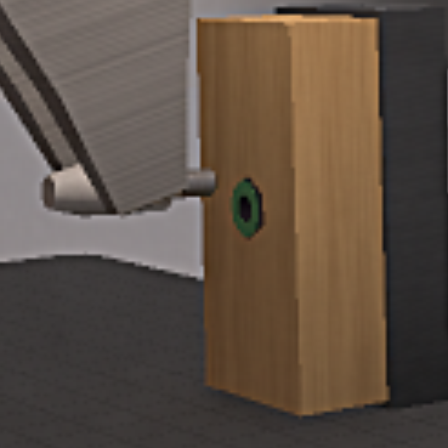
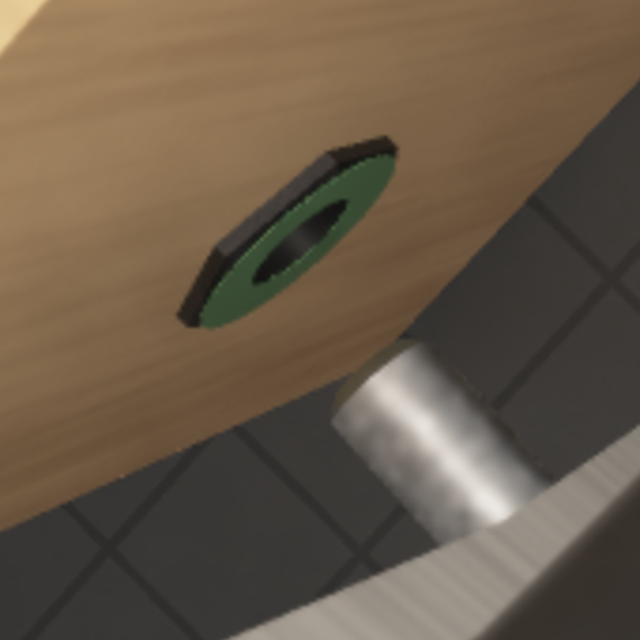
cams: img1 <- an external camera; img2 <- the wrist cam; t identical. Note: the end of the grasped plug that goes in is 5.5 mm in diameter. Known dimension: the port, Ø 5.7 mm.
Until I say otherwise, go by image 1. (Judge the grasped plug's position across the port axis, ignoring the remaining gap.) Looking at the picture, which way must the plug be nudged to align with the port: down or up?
Down
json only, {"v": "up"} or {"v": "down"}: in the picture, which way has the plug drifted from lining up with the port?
{"v": "up"}
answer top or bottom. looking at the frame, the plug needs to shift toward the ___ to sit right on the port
bottom
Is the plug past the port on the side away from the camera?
No
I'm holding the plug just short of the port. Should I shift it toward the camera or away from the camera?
I should shift it away from the camera.
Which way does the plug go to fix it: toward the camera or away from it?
Away from the camera, 2.1 mm.
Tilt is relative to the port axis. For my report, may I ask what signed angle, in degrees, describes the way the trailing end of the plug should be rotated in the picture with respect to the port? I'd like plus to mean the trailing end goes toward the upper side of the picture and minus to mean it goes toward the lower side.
-2°
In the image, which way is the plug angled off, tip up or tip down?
Tip down
